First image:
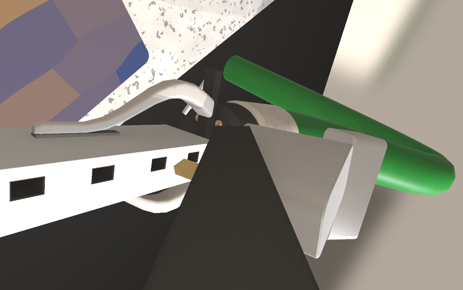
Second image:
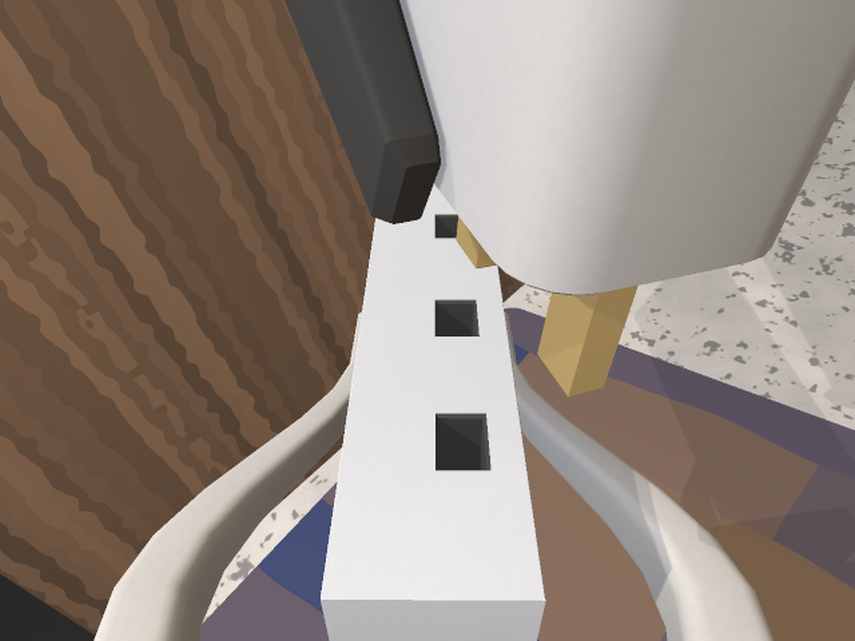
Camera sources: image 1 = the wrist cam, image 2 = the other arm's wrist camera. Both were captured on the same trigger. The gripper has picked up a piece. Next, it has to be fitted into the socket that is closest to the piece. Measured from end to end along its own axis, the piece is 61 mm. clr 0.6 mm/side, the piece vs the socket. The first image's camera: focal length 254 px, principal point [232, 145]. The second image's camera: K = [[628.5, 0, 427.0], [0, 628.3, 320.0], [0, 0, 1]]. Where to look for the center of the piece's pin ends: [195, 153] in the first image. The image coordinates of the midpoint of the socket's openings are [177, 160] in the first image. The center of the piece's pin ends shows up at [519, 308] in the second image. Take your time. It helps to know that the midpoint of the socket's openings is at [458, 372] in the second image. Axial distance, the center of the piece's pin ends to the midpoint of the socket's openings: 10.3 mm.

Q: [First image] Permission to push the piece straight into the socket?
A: No. Tilt the piece's rear end 4° down in the image, pivoting on its tip. Turn it 21° clockwise, as seen from its rear end. Shift the piece 6.2 mm down in the image and 2.4 mm farther from the camera. Then slide it straight in.
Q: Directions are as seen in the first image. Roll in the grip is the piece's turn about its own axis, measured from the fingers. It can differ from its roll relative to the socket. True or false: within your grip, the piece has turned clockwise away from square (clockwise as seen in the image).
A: False
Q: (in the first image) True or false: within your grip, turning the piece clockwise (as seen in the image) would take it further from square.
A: False
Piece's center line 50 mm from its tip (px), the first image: [305, 187]
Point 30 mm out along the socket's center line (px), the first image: [228, 183]
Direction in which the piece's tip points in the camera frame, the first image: [-0.84, -0.22, 0.49]
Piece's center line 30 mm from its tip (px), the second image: [573, 29]
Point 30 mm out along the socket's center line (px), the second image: [467, 141]
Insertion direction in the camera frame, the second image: [0.00, 0.78, 0.62]
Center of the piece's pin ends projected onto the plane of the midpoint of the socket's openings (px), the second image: [512, 373]
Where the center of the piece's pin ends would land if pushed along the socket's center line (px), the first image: [179, 147]
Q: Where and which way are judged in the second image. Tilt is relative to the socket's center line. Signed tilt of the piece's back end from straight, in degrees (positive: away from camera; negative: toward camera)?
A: -2°
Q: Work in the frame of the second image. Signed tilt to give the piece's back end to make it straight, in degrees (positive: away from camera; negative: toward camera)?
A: +2°
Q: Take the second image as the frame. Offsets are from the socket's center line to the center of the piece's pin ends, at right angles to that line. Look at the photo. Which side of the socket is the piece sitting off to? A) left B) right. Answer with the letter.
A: B
